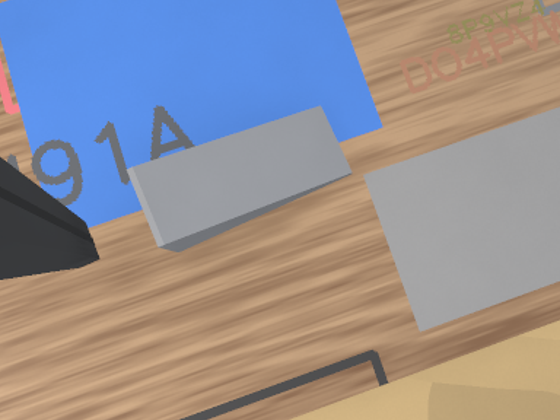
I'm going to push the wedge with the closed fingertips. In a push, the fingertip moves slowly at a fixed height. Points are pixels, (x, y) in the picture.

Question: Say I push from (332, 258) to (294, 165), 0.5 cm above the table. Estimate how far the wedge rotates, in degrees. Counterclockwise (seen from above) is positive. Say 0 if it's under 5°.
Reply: 24
